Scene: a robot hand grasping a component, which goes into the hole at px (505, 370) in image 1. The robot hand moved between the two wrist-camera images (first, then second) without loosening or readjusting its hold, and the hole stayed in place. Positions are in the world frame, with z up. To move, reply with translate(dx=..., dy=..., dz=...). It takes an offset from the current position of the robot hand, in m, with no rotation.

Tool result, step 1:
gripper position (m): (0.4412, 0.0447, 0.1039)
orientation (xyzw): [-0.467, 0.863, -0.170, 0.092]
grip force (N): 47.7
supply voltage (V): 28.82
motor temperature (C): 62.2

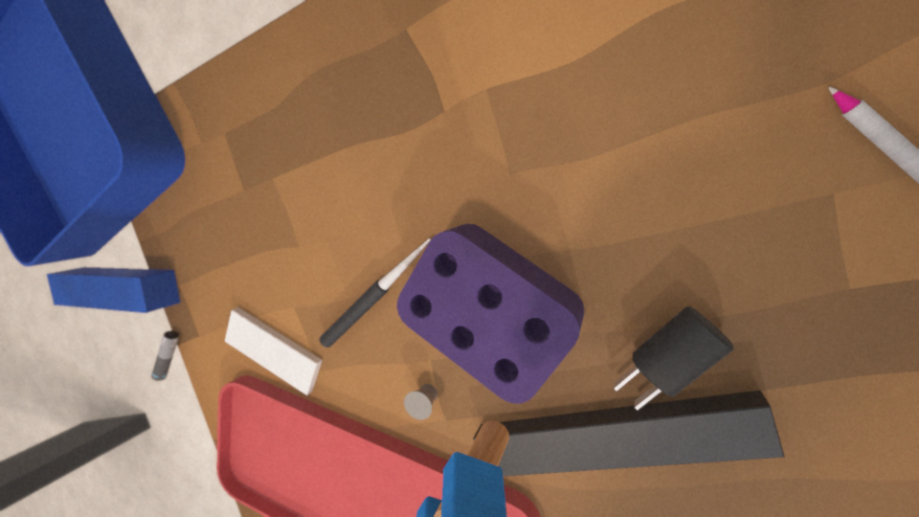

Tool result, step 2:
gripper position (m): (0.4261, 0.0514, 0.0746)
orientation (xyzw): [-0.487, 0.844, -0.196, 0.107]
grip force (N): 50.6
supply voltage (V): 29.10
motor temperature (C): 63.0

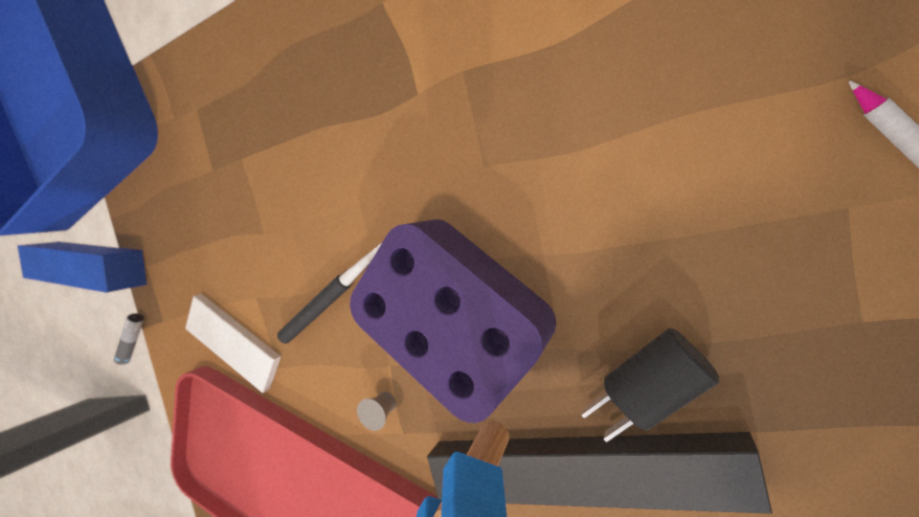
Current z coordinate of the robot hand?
0.0746
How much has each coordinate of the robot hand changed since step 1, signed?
(-0.0151, 0.0067, -0.0293)
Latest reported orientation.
[-0.487, 0.844, -0.196, 0.107]
